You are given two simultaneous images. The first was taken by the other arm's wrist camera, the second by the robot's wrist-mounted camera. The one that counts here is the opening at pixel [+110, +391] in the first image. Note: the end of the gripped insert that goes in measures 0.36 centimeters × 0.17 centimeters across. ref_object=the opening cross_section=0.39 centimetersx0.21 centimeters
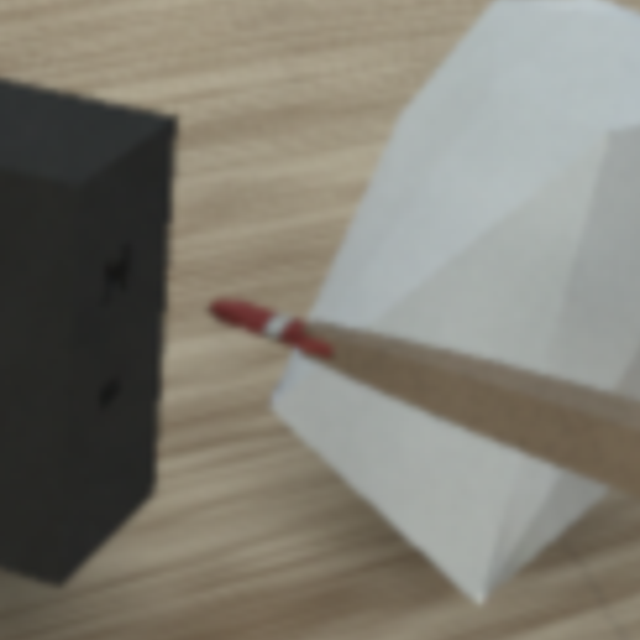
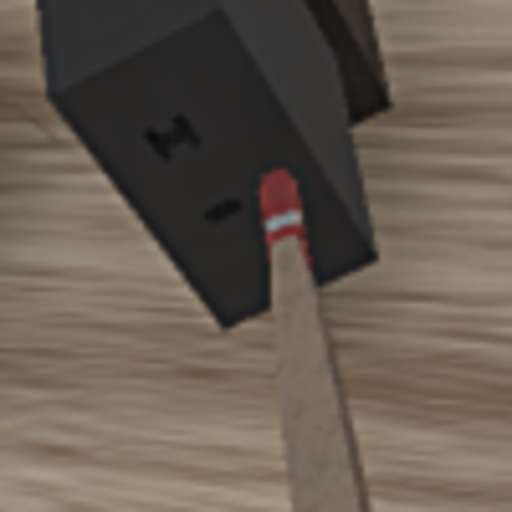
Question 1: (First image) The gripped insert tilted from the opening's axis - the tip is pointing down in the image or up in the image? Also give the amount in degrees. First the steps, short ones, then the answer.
Tip at (213, 305)
30 mm back along its center line: (552, 419)
If it were straight, that would be at (559, 393)
The difference has a component of 26.7 px down in the image
At about 12.56 px/mm, that's 26.7 / 12.56 = 2.1 mm
Its rear end leans asin(2.1 / 30) = 4° that way, so its tip points up in the image
Answer: 4° up
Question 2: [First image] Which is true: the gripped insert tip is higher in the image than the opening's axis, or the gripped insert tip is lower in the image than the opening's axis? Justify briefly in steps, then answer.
Tip at (213, 305), opening at (110, 391)
Gap along the axis ≈ 5.5 mm
Pushed straight in, it lands at (154, 290)
Its miss has a component of 108.9 px up in the image
Scale that way ≈ 11.72 px/mm
Offset = 108.9 / 11.72 = 9.3 mm
Answer: higher
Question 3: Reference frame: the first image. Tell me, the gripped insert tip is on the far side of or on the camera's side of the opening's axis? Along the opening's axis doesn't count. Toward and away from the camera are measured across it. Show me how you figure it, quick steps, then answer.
The first image: tip at (213, 305), opening at (110, 391)
The second image: tip at (275, 175), opening at (223, 211)
Let g be the gap along the axis, d the offset away from the first image's camera, and s the offset downward in the first image
s ≈ -9.3 mm
In the first image it looks 6.5 mm out along the axis: 0.92 g + 0.38 d + 0.01 s = 6.5
In the second image it looks 5.4 mm across the axis (right is positive): 0.99 d - 0.16 s = 5.4
Solving: g = 5.5 mm, d = 4.0 mm
Answer: far side
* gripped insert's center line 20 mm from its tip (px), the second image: (304, 344)
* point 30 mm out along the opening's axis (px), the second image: (262, 444)
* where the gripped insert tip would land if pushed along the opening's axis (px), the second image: (267, 134)
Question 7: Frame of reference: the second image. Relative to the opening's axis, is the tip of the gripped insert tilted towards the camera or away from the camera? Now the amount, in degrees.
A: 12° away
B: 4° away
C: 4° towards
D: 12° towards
C
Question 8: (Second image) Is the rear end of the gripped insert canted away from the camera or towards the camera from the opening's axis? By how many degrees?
4° away
